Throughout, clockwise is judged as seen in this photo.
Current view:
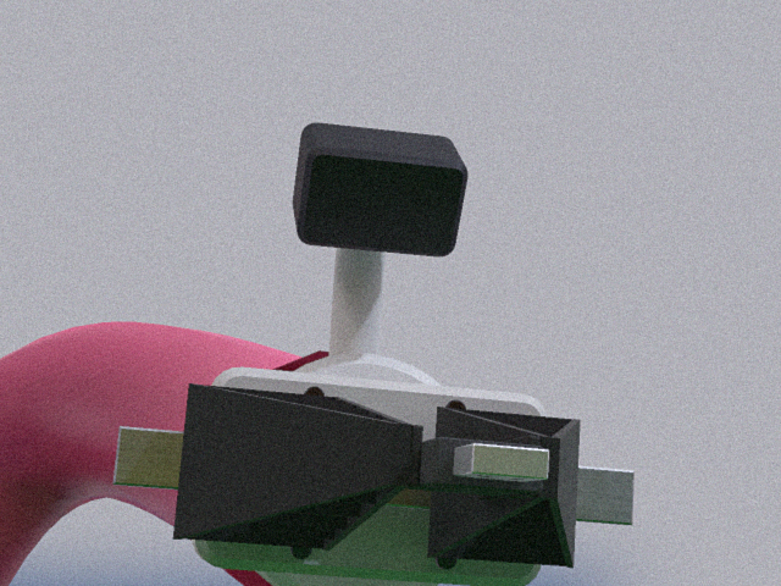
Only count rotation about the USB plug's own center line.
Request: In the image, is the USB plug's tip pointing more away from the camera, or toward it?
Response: Toward
